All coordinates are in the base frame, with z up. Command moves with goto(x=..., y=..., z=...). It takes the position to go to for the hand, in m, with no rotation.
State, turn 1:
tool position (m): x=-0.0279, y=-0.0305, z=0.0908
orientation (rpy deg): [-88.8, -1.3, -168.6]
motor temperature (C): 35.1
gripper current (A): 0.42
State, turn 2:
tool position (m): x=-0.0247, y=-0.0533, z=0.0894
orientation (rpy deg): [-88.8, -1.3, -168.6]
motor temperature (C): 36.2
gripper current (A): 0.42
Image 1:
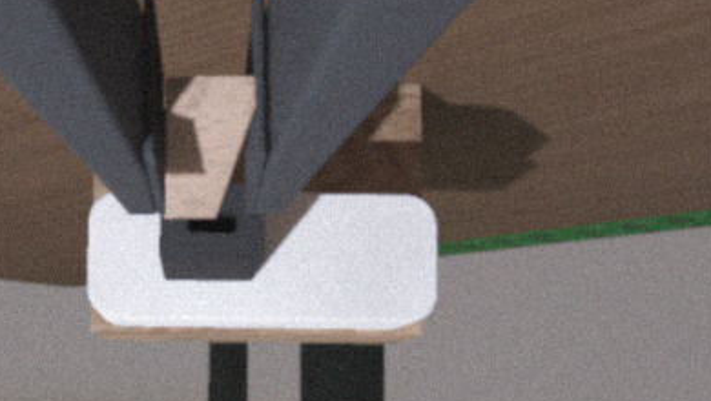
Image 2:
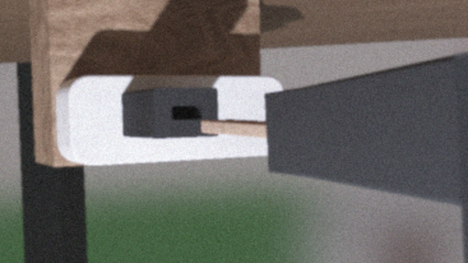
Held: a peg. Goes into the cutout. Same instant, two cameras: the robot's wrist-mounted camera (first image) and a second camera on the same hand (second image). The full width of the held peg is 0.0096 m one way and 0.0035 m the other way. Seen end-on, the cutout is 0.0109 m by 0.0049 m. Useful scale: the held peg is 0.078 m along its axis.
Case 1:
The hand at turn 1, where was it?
x=-0.0279, y=-0.0305, z=0.0908
